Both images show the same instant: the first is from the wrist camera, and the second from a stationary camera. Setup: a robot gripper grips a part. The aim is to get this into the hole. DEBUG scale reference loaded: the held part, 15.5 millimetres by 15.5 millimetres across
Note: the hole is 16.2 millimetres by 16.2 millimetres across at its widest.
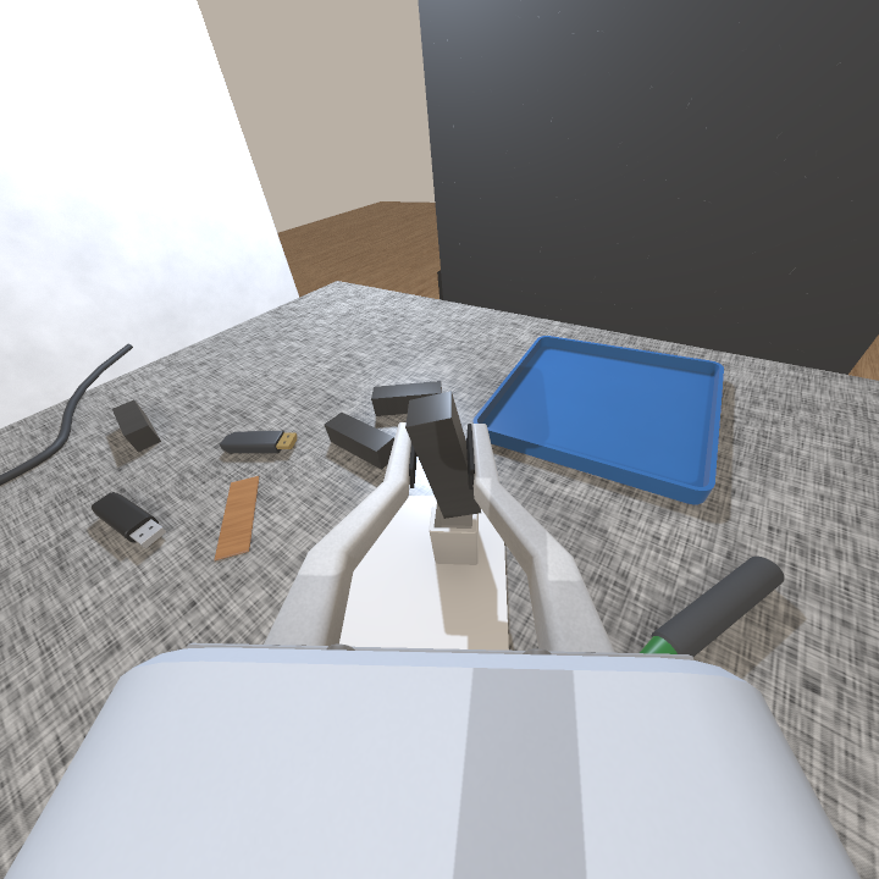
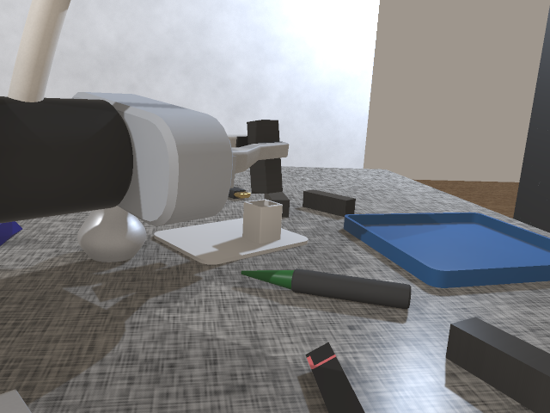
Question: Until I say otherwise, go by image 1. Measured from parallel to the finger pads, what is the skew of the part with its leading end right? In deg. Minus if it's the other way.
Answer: +15.7
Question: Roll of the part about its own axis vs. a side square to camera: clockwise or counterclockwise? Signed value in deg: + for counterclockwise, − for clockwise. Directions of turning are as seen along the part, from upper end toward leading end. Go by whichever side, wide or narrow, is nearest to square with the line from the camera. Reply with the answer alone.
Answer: -13.6
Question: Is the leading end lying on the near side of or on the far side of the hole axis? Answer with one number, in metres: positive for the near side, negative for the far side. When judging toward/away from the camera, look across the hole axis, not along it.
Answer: +0.0008
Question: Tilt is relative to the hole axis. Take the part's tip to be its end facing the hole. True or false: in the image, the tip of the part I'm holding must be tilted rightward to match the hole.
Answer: False
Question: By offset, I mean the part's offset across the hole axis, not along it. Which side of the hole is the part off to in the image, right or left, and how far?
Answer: Right, 3.9 mm
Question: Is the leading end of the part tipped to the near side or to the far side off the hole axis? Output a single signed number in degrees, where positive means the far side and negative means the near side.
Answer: -1.2
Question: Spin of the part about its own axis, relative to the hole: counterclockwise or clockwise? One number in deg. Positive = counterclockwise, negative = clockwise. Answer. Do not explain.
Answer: +4.4
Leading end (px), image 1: [462, 501]
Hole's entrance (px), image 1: [454, 512]
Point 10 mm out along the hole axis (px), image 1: [452, 498]
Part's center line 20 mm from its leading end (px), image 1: [450, 468]
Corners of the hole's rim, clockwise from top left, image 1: [437, 498], [473, 498], [472, 528], [433, 527]
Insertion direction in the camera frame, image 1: [0.09, 0.73, 0.67]
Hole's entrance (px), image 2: [263, 203]
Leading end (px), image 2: [267, 192]
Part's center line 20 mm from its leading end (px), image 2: [265, 163]
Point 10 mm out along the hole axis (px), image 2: [263, 189]
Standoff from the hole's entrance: 0.0083 m
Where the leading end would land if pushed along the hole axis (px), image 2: [266, 204]
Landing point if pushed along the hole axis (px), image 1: [463, 513]
